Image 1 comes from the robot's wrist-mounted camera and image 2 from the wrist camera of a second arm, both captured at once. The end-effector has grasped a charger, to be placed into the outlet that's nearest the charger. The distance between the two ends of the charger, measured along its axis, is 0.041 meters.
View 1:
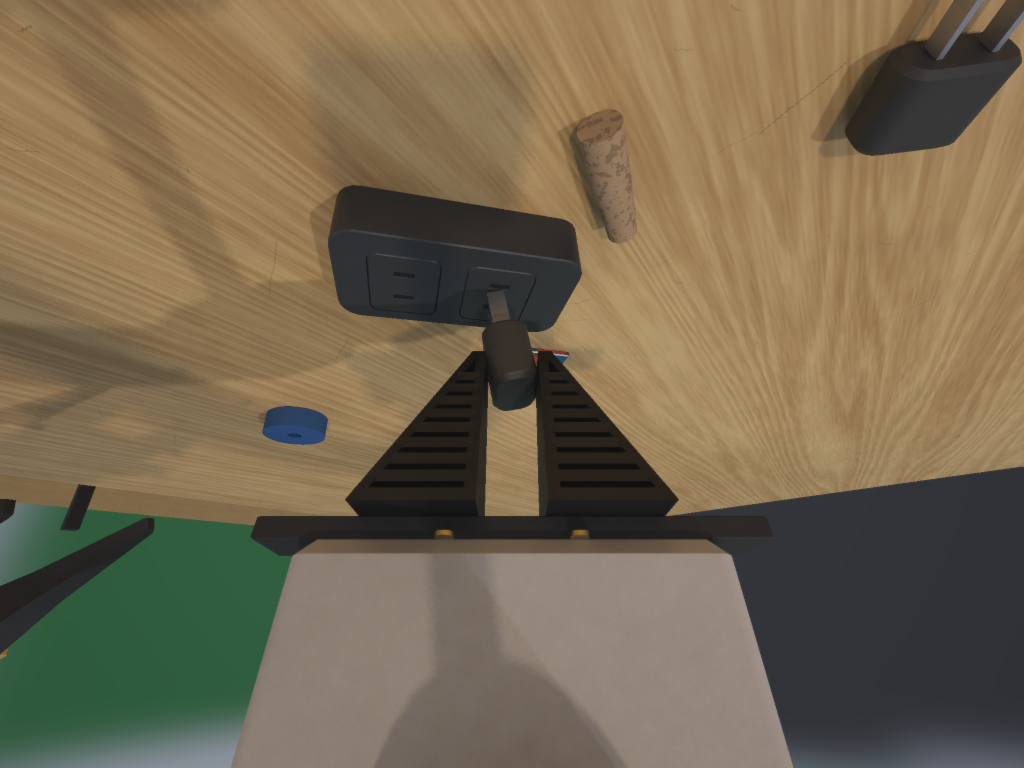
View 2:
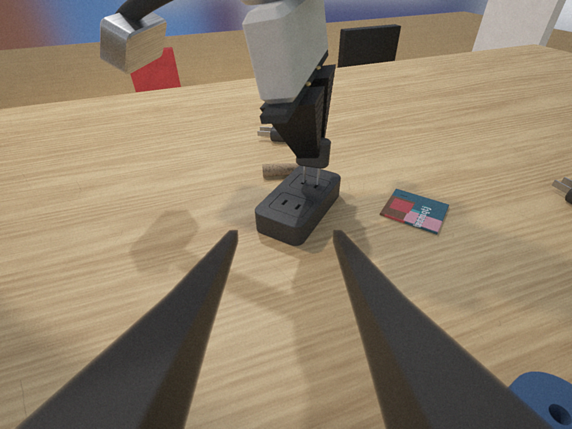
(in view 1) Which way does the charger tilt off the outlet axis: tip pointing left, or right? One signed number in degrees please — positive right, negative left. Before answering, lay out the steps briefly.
Tip at (495, 302)
30 mm back along its center line: (510, 369)
If it were straight, that would be at (498, 370)
The difference has a component of 12.0 px right
At about 2.79 px/mm, that's 12.0 / 2.79 = 4.3 mm
Its rear end leans asin(4.3 / 30) = 8° that way, so its tip points left
=> -8
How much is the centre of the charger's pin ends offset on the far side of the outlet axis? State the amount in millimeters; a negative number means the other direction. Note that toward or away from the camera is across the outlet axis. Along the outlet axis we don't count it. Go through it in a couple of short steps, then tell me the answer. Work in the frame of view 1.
View 1: tip at (495, 302), outlet at (495, 297)
View 2: tip at (310, 182), outlet at (309, 183)
Let g be the gap along the axis, d the offset away from view 1's camera, and s the offset to the right in view 1
s ≈ -0.1 mm
In view 1 it looks 1.8 mm out along the axis: 0.79 g + 0.62 d = 1.8
In view 2 it looks 0.8 mm across the axis (right is positive): 0.98 d + 0.22 s = 0.8
Solving: g = 1.6 mm, d = 0.8 mm
=> 0.8
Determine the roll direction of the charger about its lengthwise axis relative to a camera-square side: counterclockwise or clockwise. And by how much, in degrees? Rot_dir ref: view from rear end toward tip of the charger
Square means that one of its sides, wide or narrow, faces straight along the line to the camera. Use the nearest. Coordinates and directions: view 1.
clockwise, 6°
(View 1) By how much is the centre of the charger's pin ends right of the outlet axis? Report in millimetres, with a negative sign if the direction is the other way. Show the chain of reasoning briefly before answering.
Tip at (495, 302), outlet at (495, 297)
Gap along the axis ≈ 1.6 mm
Pushed straight in, it lands at (495, 299)
Its miss has a component of 0.3 px left
Scale that way ≈ 2.57 px/mm
Offset = 0.3 / 2.57 = 0.1 mm
=> -0.1
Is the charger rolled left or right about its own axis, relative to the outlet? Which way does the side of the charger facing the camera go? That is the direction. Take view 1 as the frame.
left
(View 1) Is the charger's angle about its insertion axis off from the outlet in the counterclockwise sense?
Yes.
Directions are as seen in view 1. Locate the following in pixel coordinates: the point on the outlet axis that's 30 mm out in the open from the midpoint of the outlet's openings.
(498, 365)
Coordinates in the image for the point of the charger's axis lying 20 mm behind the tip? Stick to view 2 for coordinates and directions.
(312, 162)
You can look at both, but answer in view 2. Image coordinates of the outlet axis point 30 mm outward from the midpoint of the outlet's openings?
(311, 154)
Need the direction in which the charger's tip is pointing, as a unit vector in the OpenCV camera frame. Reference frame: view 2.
[-0.03, 0.85, 0.52]
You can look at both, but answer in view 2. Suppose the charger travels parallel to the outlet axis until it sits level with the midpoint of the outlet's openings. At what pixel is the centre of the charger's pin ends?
(310, 184)
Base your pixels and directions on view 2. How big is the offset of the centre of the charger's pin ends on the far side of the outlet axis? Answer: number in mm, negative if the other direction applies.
-0.3
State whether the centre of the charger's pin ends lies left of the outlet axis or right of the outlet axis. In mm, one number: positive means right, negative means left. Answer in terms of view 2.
0.8
